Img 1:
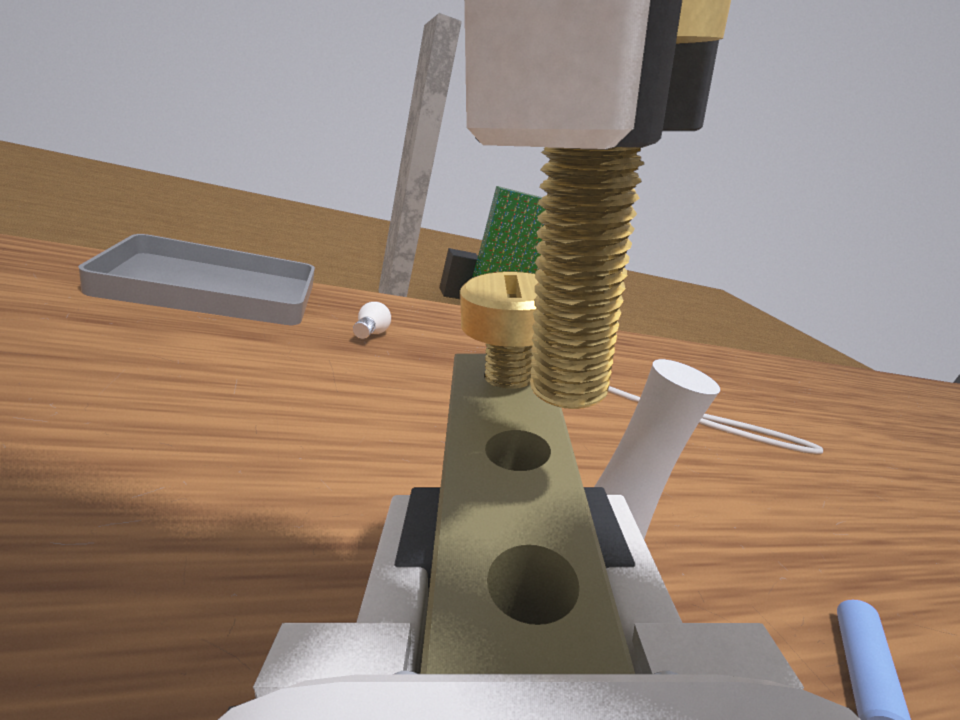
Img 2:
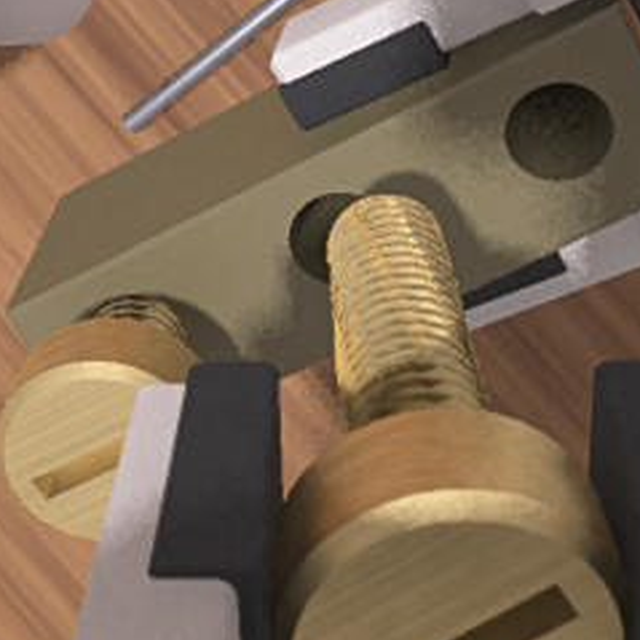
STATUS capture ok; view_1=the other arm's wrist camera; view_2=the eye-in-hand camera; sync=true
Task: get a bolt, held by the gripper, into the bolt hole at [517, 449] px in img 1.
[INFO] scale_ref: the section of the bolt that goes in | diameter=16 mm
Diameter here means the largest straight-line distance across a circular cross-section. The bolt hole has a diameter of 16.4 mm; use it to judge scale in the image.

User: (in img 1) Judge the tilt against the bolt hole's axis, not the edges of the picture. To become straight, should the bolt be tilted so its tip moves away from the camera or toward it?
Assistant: It should be tilted so its tip moves toward the camera.
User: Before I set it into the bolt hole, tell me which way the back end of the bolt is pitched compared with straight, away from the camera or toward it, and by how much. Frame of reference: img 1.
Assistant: Toward the camera by 4°
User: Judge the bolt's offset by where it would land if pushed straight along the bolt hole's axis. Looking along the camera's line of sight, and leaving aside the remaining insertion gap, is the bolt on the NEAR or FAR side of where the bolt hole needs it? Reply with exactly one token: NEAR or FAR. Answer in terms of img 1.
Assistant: NEAR
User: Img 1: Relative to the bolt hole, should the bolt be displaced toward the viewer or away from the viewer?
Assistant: Away from the viewer
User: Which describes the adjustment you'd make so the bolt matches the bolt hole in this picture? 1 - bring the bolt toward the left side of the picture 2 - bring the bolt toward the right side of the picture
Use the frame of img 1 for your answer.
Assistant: 1
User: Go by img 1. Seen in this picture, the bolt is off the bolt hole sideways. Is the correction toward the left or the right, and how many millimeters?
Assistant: Toward the left, 10.2 mm
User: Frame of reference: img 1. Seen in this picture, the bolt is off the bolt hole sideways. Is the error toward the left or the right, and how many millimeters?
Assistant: Toward the right, 10.2 mm
